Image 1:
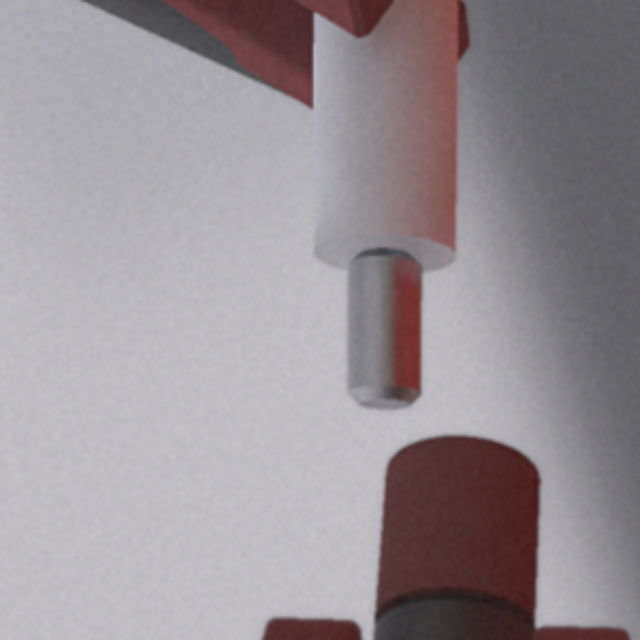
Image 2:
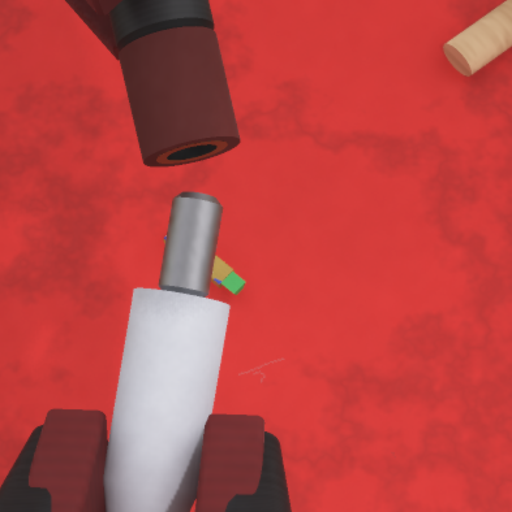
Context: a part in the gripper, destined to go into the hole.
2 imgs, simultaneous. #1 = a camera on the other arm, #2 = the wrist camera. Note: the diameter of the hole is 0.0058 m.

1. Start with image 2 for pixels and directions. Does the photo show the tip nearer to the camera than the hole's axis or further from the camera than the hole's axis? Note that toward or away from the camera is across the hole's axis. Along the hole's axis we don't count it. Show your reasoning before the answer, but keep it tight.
Image 2: tip at [199, 195], hole at [191, 152]
Image 1: tip at [384, 405], hole at [463, 477]
Let g be the gap along the axis, d the offset away from image 2's camera, and s the offset to the right in image 2
s ≈ -0.3 mm
In image 2 it looks 4.6 mm out along the axis: 0.98 g + 0.21 d = 4.6
In image 1 it looks -6.0 mm across the axis (right is positive): 0.99 d + 0.1 s = -6.0
Solving: g = 6.0 mm, d = -6.0 mm
Answer: nearer

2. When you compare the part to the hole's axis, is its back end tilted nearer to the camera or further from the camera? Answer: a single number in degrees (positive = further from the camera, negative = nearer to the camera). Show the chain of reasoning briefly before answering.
If it were straight, the part would be seen about 80° from end-on
It's seen about 80° from end-on
Its back end leans 80 - 80 = 0°
Answer: 0

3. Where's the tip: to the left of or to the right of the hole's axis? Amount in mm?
0.3 mm left

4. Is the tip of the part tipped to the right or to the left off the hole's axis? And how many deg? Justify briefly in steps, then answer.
Tip at [199, 195]
30 mm back along its center line: [152, 471]
If it were straight, that would be at [261, 468]
The difference has a component of 106.6 px to the left
At about 9.26 px/mm, that's 106.6 / 9.26 = 11.5 mm
Its back end leans asin(11.5 / 30) = 23° that way, so its tip points to the right
Answer: 23° right

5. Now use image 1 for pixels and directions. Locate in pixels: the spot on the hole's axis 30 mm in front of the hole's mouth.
[481, 151]

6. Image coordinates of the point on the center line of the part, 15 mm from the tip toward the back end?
[385, 201]

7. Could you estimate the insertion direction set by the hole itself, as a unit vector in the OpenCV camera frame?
[-0.01, 0.90, -0.43]

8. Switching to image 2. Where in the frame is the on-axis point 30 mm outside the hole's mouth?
[251, 413]

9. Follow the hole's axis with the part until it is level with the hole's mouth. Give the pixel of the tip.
[186, 140]

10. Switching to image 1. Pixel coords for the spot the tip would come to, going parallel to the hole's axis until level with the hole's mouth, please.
[379, 474]
